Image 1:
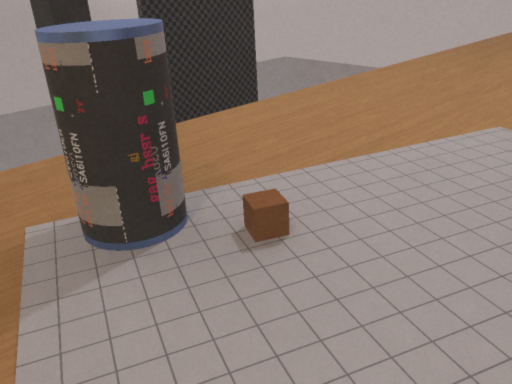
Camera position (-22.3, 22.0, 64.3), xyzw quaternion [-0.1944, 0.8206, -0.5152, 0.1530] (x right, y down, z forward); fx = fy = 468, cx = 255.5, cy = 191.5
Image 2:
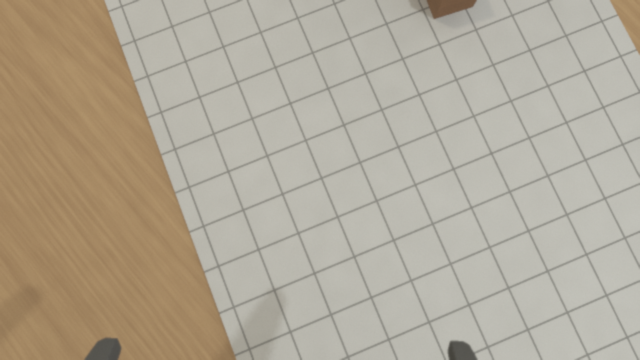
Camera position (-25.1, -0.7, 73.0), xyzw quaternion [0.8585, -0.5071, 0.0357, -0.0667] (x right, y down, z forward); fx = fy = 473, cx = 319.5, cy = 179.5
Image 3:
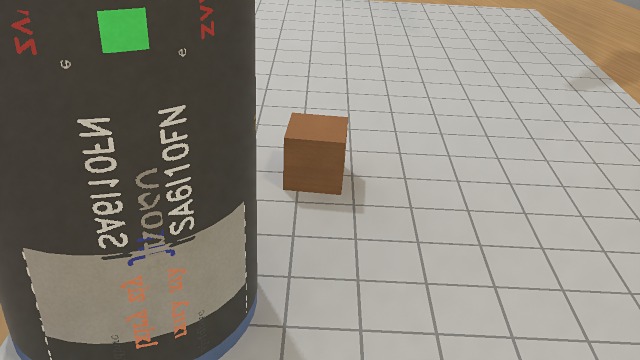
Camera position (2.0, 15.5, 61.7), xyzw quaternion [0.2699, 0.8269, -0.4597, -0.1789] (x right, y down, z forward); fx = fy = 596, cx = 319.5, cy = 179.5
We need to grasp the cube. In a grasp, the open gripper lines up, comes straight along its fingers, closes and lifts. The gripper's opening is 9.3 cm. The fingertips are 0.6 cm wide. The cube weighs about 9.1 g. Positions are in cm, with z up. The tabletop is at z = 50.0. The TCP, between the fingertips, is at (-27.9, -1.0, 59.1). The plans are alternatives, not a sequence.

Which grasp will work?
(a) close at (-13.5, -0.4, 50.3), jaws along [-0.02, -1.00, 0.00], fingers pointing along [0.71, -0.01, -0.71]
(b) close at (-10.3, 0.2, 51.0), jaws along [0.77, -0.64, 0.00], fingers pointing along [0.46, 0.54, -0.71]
(b)

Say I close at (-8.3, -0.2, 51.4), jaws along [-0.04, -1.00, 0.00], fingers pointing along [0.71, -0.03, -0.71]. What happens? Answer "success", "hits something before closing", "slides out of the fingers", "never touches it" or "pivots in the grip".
slides out of the fingers

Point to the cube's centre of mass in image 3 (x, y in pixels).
(316, 153)

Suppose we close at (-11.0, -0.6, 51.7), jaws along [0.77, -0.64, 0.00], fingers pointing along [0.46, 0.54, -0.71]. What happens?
It's held firmly, and lifts cleanly.

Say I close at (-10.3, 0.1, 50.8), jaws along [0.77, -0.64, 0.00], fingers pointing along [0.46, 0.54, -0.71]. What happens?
It's held firmly, and lifts cleanly.

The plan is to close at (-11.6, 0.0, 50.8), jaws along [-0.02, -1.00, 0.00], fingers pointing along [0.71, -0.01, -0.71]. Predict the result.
It slips out as the fingers close.
